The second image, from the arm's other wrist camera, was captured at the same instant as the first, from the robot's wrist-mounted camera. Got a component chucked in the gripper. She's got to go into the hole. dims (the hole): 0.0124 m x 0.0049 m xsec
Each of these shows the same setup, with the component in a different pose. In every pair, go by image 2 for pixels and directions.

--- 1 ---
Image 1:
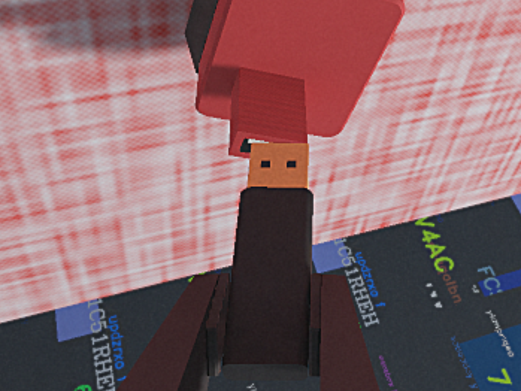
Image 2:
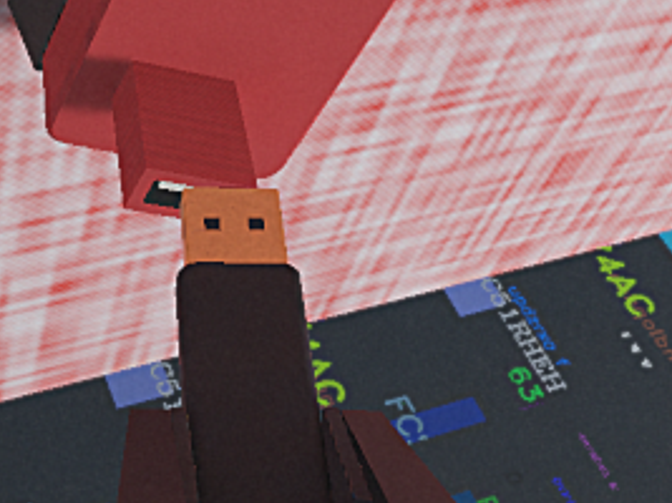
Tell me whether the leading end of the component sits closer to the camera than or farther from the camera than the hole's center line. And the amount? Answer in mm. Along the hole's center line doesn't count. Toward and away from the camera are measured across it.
9 mm closer
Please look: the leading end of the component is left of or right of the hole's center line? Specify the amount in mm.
5 mm right
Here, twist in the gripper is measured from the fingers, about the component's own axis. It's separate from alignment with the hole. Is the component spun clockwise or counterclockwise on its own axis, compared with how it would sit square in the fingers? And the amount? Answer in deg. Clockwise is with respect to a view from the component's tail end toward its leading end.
0°
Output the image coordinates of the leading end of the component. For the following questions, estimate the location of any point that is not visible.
[228, 197]

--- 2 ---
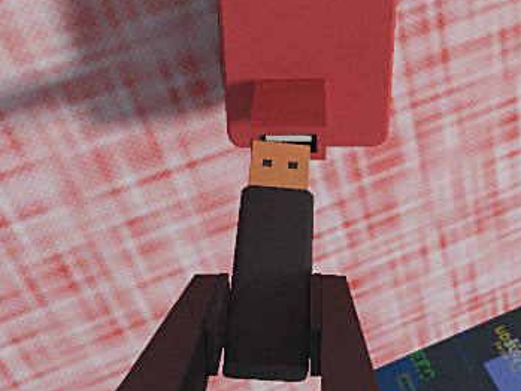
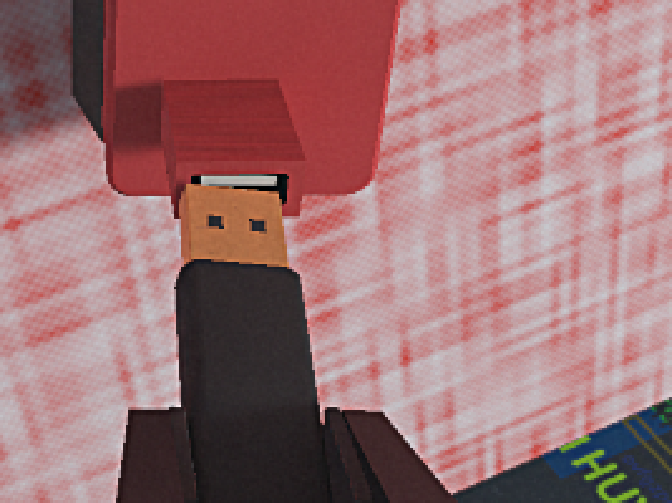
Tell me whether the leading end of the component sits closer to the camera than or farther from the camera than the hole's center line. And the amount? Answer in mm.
1 mm closer
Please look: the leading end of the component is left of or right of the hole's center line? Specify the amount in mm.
2 mm left
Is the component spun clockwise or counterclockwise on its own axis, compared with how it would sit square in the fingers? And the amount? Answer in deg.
8° clockwise
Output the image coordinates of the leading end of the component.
[228, 197]

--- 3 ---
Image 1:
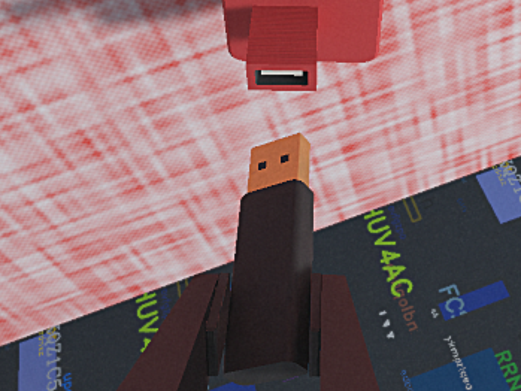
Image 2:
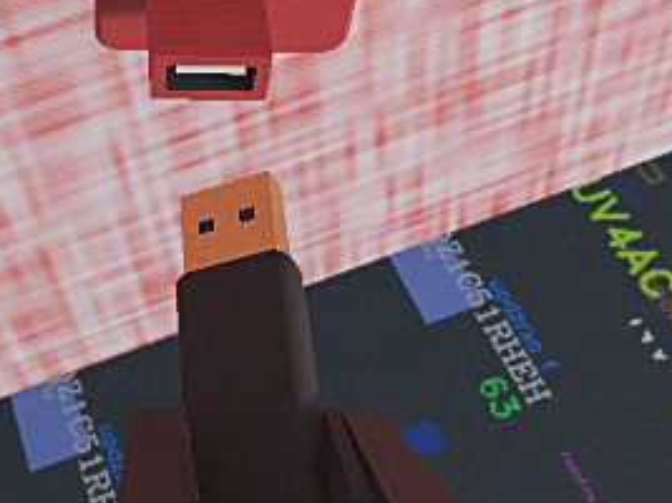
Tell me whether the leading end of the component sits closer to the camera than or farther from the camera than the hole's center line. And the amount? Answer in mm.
1 mm closer
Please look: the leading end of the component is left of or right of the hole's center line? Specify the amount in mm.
1 mm right
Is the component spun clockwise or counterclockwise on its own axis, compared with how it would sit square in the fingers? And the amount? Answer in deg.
29° counterclockwise
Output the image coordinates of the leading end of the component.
[230, 191]

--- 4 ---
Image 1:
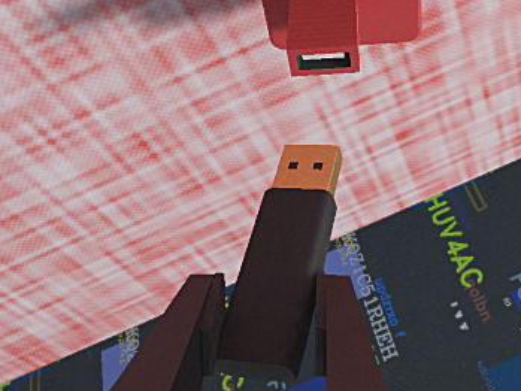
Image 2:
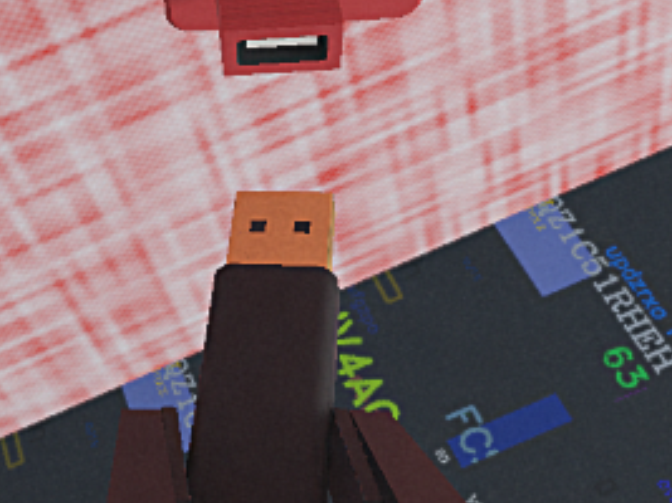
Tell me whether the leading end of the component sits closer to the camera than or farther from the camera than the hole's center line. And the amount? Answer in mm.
3 mm farther
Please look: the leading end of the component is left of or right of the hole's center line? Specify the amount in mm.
2 mm left
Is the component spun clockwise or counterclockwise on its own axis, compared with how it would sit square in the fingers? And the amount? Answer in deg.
14° counterclockwise
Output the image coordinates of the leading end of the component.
[285, 201]

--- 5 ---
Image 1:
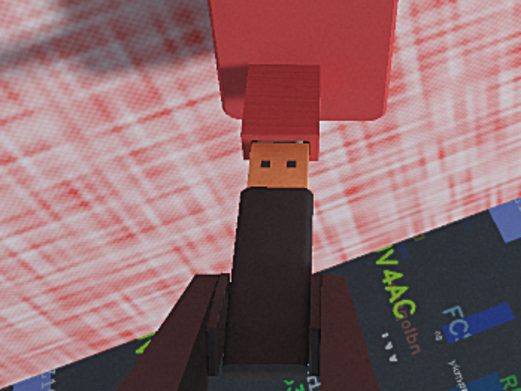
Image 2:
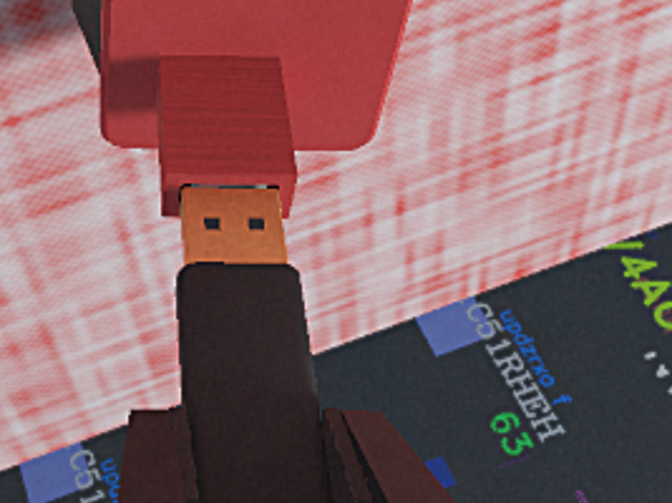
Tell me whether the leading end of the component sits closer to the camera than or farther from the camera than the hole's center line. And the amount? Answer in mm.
0 mm
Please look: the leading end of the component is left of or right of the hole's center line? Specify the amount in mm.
0 mm
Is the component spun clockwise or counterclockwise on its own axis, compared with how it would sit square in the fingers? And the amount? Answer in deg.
0°
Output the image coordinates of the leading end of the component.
[228, 197]
